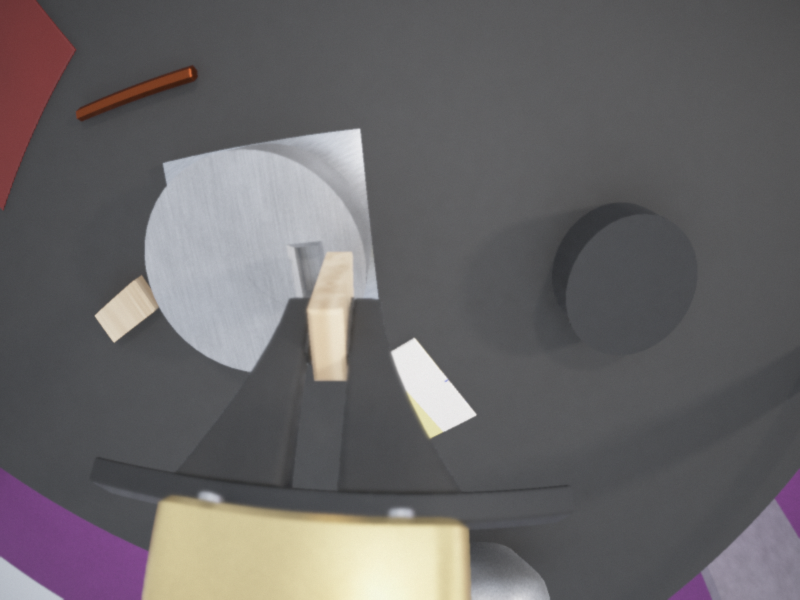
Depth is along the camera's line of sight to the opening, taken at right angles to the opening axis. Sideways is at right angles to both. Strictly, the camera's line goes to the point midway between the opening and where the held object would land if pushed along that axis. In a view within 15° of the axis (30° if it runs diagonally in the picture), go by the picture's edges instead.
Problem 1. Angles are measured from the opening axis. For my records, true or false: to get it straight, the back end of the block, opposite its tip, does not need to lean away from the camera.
False
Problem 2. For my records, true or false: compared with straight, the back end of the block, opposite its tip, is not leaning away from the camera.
True
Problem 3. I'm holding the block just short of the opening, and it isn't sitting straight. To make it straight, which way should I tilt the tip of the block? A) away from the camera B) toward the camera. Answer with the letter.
B
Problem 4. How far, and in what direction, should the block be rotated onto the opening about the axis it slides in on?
6 degrees counterclockwise
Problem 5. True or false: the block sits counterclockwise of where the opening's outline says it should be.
False.
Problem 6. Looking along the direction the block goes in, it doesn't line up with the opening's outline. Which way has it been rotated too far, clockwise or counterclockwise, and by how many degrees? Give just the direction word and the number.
clockwise 6
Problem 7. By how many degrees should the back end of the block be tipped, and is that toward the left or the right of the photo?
2°, toward the left.
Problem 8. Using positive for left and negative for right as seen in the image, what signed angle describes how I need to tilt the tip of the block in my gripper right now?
-2°
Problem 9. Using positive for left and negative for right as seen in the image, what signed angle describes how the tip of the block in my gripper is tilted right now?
2°
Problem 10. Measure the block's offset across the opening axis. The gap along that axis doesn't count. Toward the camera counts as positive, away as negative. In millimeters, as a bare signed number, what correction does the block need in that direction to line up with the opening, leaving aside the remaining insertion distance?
-8
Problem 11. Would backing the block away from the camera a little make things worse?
No
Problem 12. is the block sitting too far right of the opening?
yes
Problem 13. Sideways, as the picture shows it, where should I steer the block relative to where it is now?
Further left
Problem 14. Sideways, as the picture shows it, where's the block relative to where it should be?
Too far right
